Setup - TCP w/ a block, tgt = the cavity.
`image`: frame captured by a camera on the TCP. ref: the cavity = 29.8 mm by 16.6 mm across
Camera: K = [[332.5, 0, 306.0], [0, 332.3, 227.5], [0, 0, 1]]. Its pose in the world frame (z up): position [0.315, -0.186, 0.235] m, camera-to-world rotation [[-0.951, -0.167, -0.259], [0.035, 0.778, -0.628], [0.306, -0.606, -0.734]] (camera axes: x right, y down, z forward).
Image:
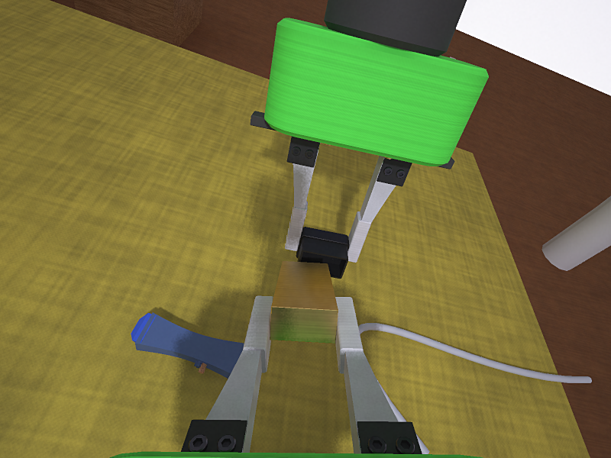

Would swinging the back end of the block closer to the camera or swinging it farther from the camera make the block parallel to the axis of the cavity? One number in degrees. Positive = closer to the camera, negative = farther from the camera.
-25
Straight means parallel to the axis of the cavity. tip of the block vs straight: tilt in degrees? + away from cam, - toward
+25°
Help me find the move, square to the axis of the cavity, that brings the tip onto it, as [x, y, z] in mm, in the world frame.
[-12.2, 2.3, -1.0]
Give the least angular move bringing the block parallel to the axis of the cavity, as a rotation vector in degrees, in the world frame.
[-25, 3, 6]
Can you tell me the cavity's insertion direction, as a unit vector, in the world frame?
[-0.16, -0.96, -0.23]
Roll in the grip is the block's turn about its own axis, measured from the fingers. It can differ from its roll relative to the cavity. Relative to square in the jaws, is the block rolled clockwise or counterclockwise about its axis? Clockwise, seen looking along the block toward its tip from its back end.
clockwise
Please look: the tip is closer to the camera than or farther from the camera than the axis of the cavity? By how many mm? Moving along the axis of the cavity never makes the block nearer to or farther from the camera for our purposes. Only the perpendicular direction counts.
closer, 5 mm
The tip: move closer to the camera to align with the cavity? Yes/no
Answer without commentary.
no
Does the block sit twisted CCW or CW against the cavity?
It sits twisted 9° CCW.
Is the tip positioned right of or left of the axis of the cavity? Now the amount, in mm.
left, 12 mm
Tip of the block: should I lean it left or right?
Right.
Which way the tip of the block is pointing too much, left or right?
It points too much to the left.
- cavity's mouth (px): [322, 265]
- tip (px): [304, 273]
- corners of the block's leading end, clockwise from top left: [282, 260], [327, 263], [325, 286], [281, 284]
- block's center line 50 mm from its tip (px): [303, 305]
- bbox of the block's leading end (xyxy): [281, 260, 327, 286]
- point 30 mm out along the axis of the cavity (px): [321, 298]
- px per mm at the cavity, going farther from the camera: 1.1
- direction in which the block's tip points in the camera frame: [0.00, -0.18, 0.98]
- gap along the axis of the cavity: 15 mm
